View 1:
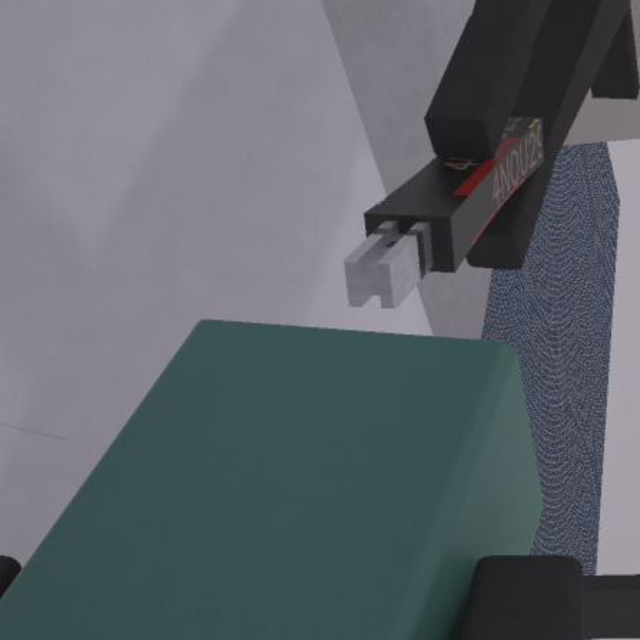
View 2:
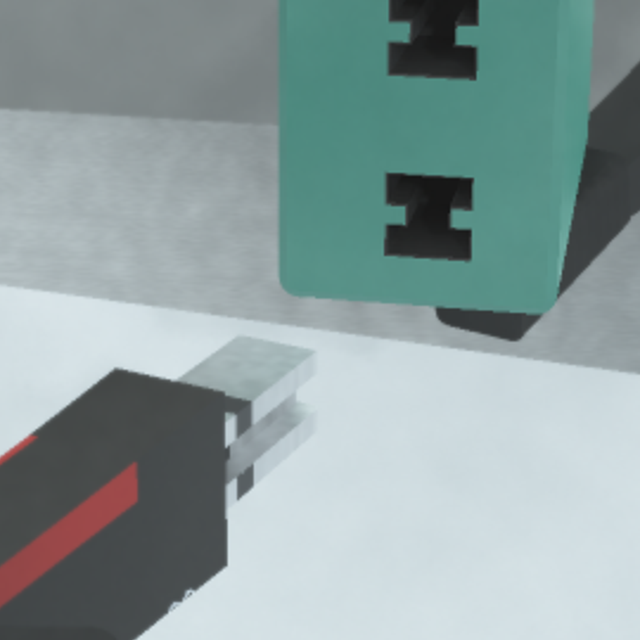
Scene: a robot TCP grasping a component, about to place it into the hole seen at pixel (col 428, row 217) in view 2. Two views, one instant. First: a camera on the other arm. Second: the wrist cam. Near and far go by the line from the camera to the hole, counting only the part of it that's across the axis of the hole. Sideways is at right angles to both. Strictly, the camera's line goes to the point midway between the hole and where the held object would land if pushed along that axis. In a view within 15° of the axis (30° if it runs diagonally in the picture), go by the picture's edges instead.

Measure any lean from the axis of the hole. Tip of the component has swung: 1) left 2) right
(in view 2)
2
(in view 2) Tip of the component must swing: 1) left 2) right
1
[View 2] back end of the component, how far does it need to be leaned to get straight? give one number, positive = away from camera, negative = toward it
-7.9°
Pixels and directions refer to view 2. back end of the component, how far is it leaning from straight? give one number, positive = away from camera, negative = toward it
+7.9°
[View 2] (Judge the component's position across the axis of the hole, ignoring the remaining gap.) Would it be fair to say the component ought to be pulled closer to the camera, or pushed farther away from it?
pulled
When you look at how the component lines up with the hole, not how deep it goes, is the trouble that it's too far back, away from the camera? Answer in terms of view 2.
Yes
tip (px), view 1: (368, 285)
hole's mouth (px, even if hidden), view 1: (302, 399)
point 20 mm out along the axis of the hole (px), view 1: (366, 284)
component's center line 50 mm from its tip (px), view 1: (475, 174)
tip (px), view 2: (280, 381)
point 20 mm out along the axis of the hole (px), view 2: (395, 292)
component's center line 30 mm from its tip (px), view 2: (57, 556)
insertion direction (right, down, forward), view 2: [0.16, -0.27, 0.95]
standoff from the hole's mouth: 28.8 mm
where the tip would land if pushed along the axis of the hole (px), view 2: (344, 259)
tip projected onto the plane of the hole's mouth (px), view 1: (281, 443)
